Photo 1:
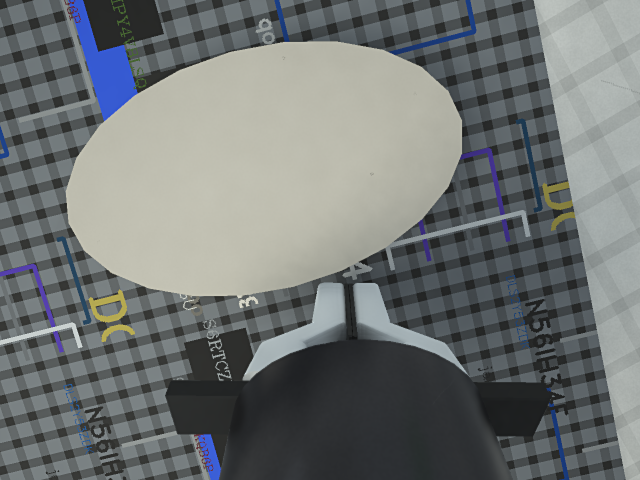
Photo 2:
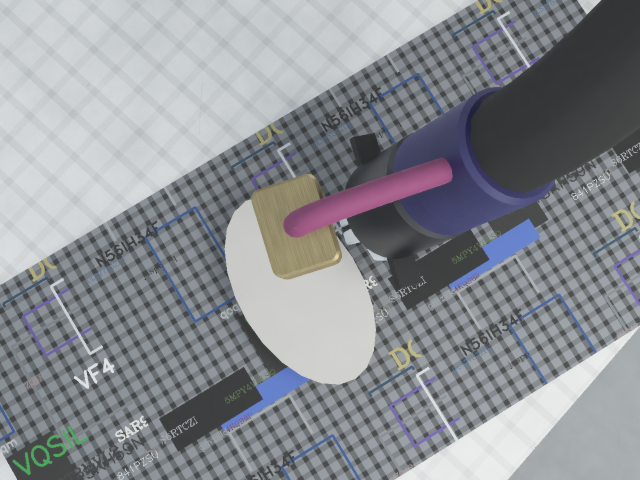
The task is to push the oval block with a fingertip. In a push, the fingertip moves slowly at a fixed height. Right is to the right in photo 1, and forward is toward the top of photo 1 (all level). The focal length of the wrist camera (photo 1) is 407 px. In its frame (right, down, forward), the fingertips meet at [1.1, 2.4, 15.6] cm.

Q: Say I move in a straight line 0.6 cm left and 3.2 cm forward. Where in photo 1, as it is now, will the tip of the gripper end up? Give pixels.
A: [331, 217]

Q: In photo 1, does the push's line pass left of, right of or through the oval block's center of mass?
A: Right of it

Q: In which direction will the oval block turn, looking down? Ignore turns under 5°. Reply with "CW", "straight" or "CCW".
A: CCW

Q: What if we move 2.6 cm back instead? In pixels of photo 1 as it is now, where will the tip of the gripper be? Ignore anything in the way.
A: [347, 368]
